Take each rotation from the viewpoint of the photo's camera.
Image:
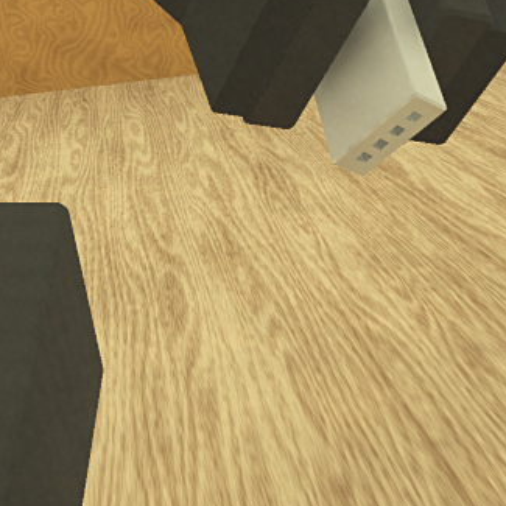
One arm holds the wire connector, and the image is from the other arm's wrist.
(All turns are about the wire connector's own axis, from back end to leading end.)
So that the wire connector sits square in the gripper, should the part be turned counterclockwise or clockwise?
Counterclockwise
